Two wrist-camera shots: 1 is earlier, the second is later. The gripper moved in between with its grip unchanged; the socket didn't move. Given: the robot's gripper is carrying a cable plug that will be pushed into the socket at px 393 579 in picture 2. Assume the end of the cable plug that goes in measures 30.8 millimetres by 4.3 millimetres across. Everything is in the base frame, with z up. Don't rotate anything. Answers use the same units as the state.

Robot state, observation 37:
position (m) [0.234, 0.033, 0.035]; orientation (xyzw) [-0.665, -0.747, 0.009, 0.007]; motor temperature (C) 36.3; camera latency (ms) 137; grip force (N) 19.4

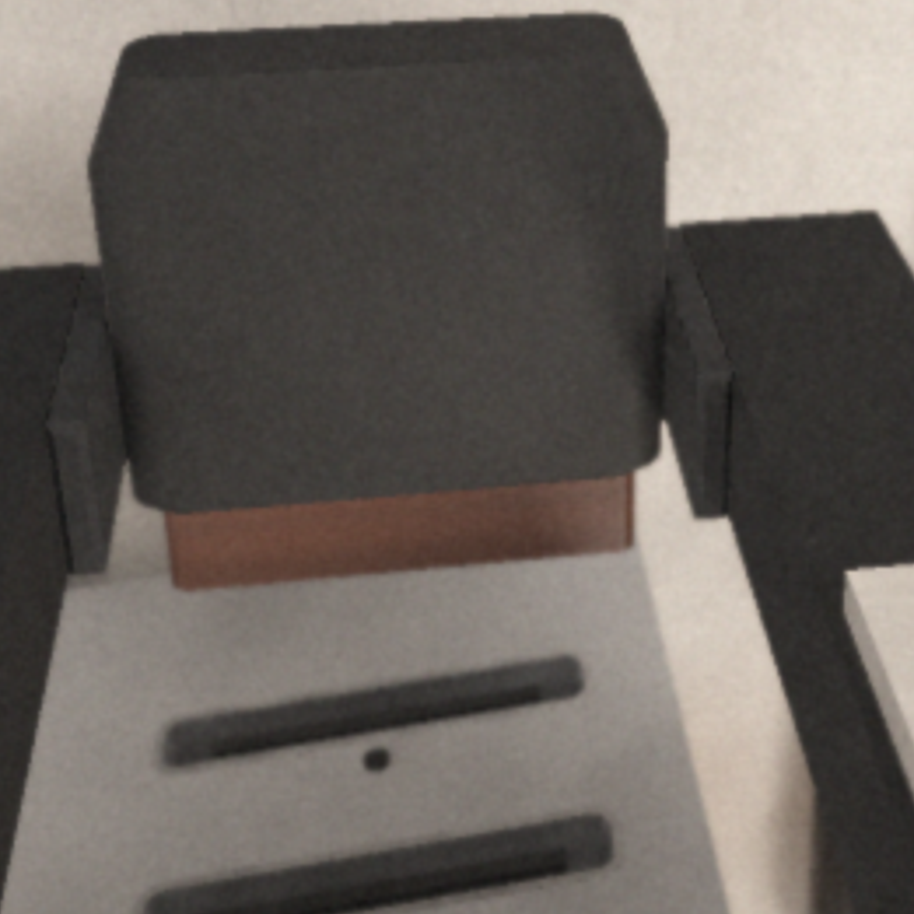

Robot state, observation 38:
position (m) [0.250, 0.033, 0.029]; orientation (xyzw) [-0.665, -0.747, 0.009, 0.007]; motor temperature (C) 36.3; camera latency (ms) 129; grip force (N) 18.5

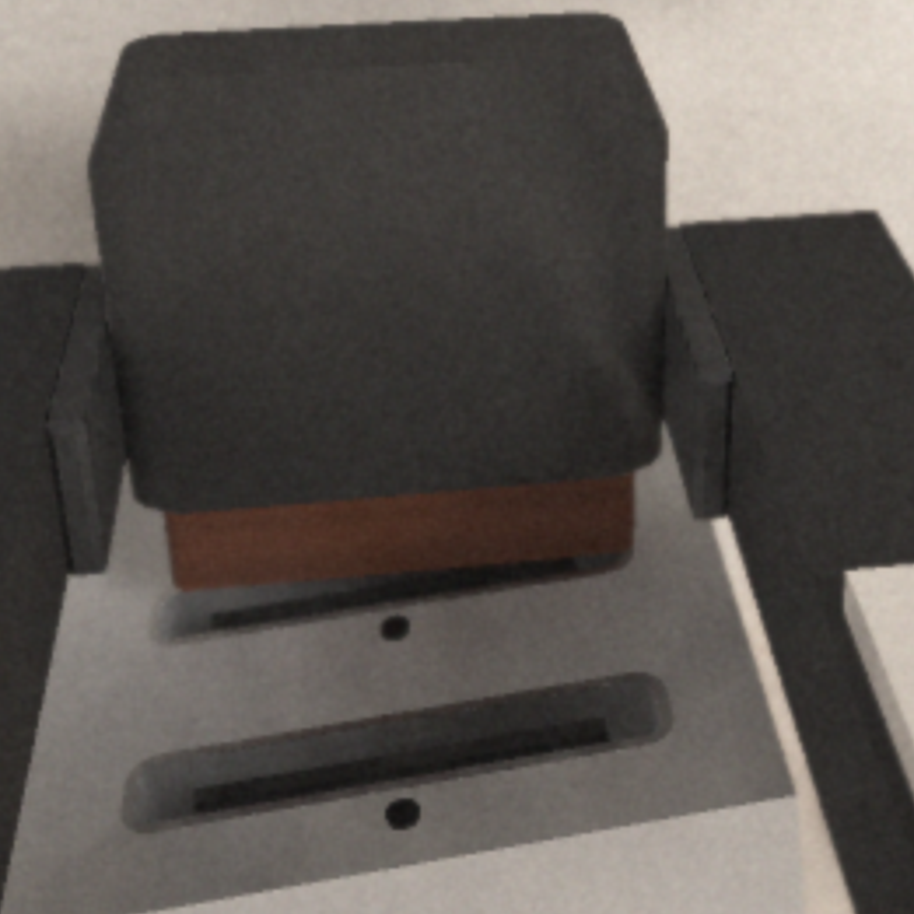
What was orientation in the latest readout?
[-0.665, -0.747, 0.009, 0.007]
